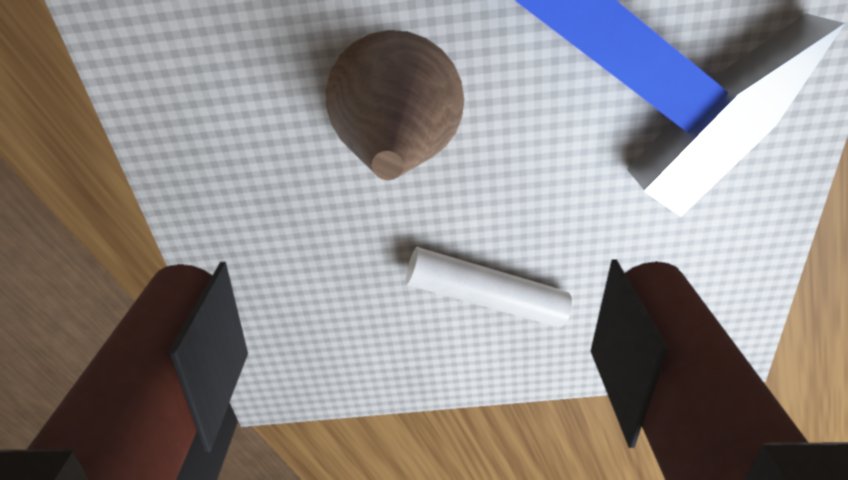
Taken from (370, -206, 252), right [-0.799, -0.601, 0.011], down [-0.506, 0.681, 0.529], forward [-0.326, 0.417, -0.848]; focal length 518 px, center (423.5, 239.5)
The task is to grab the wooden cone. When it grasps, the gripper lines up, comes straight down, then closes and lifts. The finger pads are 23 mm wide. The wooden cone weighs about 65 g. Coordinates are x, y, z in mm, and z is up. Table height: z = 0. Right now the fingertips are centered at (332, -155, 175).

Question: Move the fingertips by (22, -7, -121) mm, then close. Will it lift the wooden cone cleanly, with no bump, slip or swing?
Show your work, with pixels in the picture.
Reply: Open fingertips: (288, 58) and (475, 58)
Their height above the table: 54 mm
Way in: clear.
Between the pads: nothing. They close 8 mm to the side of it.
Answer: No

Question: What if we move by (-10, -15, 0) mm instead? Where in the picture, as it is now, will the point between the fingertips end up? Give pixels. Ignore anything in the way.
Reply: (510, 284)

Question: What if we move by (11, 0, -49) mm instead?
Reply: (386, 171)

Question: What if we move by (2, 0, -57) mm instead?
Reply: (414, 176)

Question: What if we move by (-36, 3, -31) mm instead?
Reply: (521, 305)

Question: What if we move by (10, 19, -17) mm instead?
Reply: (334, 293)

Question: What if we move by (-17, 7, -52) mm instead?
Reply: (449, 237)

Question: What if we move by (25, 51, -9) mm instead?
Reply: (201, 371)

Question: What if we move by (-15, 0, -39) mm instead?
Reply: (464, 239)
